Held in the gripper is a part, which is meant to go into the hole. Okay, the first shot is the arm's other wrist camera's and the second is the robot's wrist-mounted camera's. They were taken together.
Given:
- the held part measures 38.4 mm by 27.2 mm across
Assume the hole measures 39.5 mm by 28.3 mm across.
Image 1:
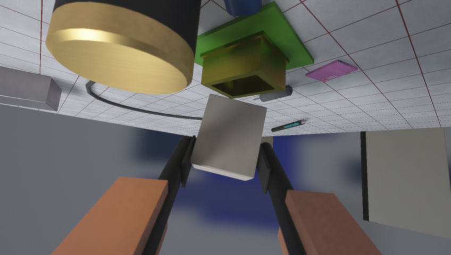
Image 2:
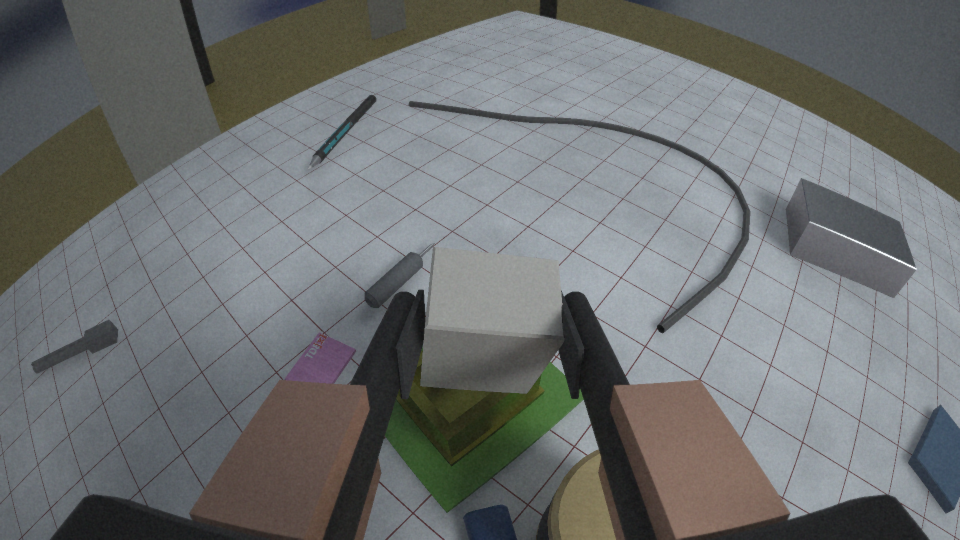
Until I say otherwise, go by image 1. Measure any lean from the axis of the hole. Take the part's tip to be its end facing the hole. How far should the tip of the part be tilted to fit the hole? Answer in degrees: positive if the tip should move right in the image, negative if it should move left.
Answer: -9°
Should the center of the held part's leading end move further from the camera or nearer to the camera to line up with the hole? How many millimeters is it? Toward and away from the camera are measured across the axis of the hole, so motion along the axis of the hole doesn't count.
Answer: Further, 4 mm
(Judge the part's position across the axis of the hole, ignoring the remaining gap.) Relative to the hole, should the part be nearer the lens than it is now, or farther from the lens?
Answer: Farther
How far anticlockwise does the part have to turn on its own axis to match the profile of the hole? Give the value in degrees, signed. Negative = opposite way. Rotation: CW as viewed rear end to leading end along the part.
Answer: 41
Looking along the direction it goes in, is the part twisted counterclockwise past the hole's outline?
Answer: No.
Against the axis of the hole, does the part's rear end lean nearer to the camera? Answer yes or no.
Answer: Yes
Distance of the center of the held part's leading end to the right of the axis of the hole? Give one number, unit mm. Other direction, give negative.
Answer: -4
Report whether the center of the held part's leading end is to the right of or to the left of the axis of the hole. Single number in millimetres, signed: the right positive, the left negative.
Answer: -4
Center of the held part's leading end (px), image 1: x=236, y=107
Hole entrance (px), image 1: x=242, y=87
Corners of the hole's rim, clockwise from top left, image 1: x=210, y=85, x=256, y=74, x=275, y=89, x=232, y=96
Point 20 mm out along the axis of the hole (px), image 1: x=241, y=113
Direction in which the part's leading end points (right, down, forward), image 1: [0.23, -0.93, 0.30]
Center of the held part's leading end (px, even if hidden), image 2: x=474, y=356
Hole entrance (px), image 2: x=466, y=370
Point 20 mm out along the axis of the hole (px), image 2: x=464, y=343
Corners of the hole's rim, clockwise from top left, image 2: x=407, y=373, x=481, y=323, x=525, y=365, x=449, y=423
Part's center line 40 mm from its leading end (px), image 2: x=493, y=302
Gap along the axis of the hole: 17 mm
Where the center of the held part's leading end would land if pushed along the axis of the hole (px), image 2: x=476, y=378
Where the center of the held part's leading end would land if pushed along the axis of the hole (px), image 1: x=238, y=84
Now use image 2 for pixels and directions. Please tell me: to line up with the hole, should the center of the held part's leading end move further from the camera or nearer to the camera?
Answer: Further
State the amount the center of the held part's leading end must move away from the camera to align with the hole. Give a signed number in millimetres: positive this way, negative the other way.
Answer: 4
